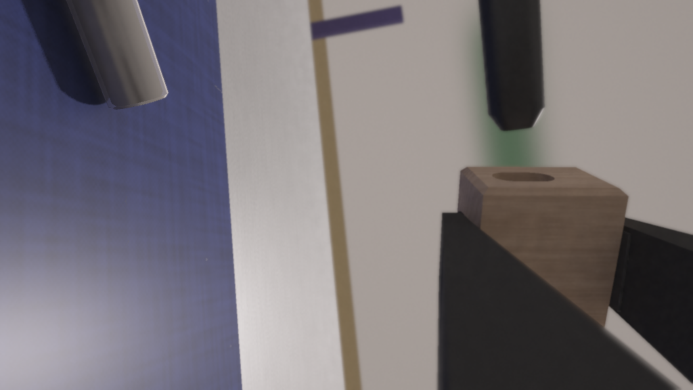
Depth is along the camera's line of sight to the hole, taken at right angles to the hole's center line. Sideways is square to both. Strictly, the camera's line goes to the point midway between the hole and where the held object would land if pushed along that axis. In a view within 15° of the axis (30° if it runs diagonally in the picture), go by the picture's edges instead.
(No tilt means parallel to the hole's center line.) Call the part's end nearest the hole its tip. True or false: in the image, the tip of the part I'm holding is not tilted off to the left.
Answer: True

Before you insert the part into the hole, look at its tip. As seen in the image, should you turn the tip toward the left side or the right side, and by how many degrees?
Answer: The left side, 9 degrees

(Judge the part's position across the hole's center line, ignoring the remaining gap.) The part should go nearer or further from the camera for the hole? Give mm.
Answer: Further, 2 mm.

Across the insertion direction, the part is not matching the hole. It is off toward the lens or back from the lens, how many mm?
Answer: Toward the lens, 2 mm.

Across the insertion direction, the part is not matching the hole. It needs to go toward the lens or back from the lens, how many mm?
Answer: Back from the lens, 2 mm.

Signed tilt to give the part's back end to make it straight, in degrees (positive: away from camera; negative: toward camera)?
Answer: +6°

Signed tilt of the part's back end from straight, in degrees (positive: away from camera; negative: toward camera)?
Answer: -6°

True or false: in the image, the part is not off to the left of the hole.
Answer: False
